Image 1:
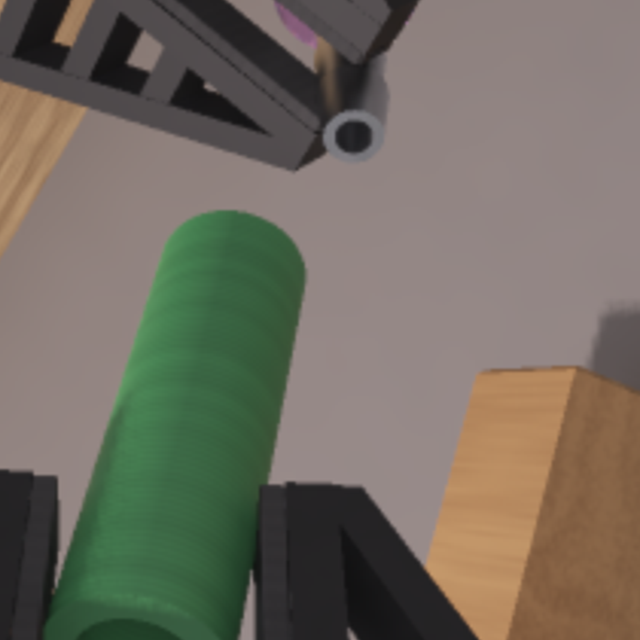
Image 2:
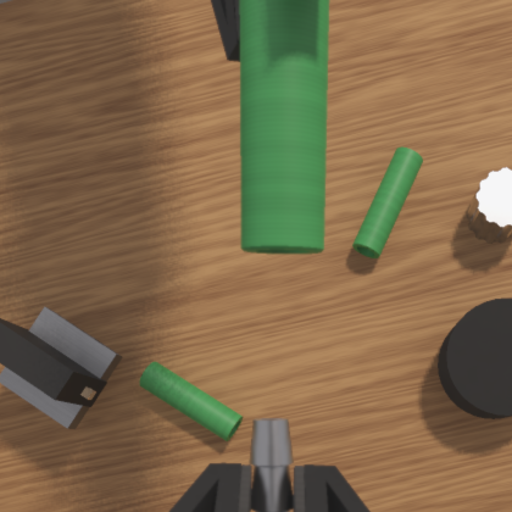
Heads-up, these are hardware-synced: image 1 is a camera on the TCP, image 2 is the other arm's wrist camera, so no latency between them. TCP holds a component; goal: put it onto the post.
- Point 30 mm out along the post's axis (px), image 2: x=266, y=211
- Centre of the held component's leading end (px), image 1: x=233, y=270
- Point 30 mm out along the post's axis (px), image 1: x=365, y=360

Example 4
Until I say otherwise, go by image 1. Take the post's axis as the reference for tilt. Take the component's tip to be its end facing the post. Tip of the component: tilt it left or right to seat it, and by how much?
Left by 6°

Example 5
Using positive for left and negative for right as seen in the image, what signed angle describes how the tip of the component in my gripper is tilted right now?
-6°
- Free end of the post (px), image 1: x=353, y=136

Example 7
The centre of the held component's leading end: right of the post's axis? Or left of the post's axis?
Left
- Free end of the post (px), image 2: x=270, y=419
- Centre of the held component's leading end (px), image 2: x=282, y=251
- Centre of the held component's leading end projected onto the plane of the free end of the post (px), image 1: x=241, y=112

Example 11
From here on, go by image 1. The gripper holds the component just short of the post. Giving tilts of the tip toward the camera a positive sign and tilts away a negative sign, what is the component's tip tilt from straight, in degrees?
-2°

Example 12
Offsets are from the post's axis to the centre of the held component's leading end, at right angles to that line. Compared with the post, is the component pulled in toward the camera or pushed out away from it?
Pulled in

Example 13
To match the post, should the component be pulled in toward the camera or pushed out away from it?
Pushed out
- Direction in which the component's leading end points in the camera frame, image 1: [0.14, -0.62, 0.77]
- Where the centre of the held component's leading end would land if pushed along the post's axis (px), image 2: x=285, y=424

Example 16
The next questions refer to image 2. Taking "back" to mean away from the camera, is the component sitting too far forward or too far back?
too far forward

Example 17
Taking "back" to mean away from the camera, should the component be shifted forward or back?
back

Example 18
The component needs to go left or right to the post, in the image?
Left
